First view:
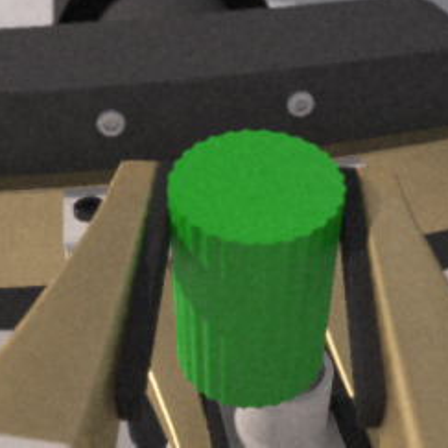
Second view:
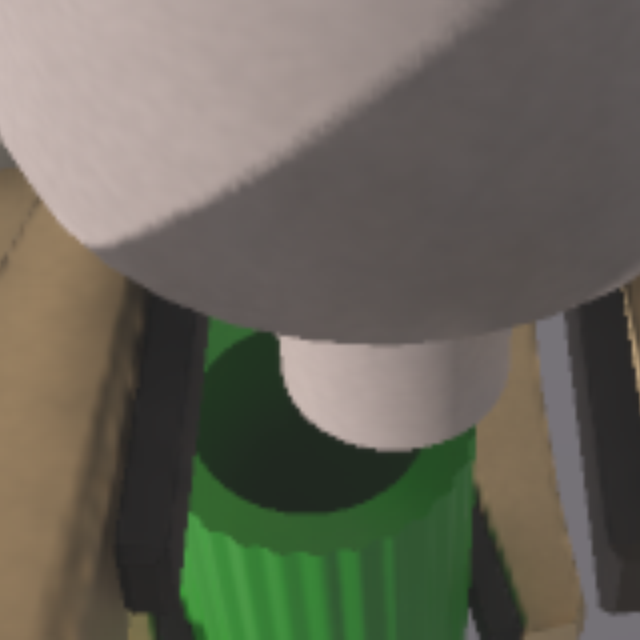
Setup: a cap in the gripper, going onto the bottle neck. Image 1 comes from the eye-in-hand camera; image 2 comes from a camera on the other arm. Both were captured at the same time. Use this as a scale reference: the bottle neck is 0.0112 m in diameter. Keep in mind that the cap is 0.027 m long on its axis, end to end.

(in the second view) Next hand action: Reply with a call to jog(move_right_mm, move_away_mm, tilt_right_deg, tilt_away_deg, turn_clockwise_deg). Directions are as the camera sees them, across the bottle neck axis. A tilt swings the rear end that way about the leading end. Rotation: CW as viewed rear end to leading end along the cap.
jog(4.5, 0.2, 0, -3, 0)
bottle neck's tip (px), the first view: (287, 368)
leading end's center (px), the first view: (250, 350)
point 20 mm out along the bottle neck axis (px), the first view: (295, 254)
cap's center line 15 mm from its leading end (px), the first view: (253, 268)
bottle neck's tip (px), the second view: (396, 362)
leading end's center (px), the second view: (308, 414)
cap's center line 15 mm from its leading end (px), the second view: (321, 544)
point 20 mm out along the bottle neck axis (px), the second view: (402, 555)
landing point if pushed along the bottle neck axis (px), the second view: (304, 370)
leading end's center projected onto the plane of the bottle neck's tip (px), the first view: (249, 371)
